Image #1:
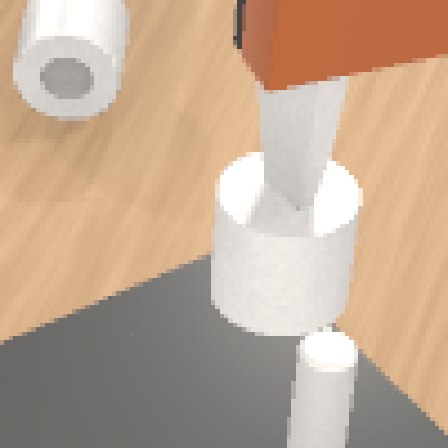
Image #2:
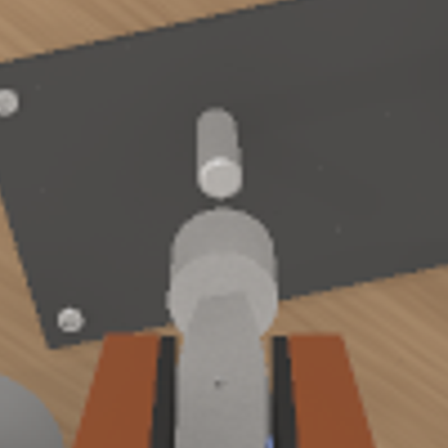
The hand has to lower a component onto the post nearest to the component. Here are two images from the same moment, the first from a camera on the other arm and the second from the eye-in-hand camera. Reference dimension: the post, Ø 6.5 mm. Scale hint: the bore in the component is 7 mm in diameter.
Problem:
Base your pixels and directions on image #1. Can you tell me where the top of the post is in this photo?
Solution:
(329, 346)
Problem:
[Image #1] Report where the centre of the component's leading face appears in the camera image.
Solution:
(278, 292)
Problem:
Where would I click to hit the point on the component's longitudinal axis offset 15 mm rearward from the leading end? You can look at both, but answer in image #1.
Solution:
(290, 177)
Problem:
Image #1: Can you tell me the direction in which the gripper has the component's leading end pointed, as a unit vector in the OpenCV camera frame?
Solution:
[-0.01, 0.72, 0.69]
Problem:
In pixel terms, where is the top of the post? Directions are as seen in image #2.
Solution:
(220, 180)
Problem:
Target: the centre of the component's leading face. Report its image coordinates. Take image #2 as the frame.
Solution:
(223, 254)
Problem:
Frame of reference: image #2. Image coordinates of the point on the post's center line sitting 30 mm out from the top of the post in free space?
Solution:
(229, 283)
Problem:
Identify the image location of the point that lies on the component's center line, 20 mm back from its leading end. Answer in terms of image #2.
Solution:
(223, 329)
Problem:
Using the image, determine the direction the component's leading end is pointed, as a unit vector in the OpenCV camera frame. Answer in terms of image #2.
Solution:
[0.00, -0.31, 0.95]
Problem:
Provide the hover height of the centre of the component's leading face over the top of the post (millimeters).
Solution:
9.9 mm
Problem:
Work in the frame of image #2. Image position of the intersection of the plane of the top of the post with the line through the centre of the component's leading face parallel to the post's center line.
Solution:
(220, 222)
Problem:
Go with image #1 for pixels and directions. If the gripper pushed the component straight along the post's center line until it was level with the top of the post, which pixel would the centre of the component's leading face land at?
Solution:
(271, 361)
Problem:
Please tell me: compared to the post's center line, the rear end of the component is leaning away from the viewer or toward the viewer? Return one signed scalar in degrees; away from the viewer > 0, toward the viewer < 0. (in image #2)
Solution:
-1
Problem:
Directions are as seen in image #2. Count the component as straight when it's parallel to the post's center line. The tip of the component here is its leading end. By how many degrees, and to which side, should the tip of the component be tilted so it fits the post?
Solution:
2° to the left
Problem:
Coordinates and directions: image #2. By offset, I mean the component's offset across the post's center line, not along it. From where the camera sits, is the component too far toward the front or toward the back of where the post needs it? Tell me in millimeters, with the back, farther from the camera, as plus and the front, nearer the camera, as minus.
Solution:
+6.8 mm
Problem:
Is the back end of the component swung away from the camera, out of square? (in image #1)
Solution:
Yes
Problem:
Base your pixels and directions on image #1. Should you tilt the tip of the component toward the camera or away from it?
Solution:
away
